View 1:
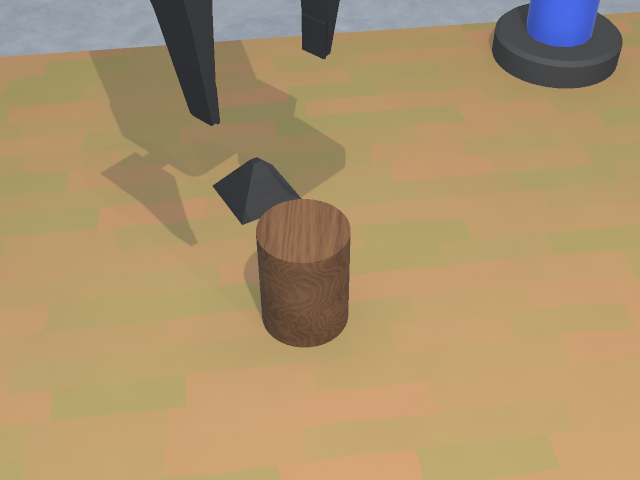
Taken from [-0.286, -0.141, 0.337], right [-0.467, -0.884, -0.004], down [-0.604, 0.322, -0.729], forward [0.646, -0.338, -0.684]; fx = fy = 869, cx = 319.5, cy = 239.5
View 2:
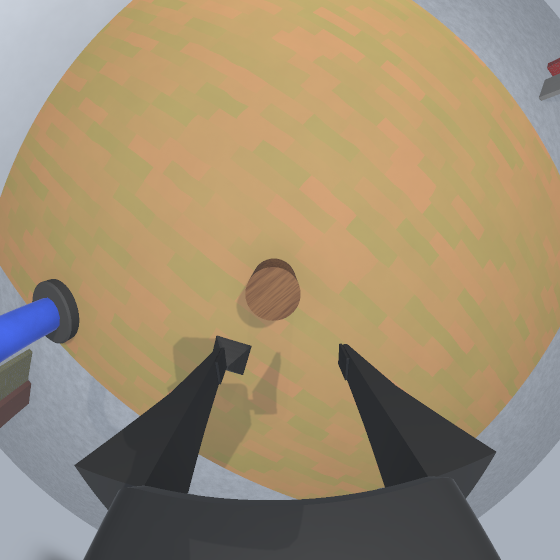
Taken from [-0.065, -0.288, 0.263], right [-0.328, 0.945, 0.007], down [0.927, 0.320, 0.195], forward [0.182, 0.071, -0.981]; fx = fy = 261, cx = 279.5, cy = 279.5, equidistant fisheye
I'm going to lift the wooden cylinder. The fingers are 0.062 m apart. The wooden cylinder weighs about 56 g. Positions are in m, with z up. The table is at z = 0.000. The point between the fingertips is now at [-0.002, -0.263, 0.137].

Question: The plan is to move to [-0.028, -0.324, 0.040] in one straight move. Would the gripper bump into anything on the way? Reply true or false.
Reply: true

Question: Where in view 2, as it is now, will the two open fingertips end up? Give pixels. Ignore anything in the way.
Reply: [190, 257] and [259, 254]

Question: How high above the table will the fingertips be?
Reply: 0.040 m
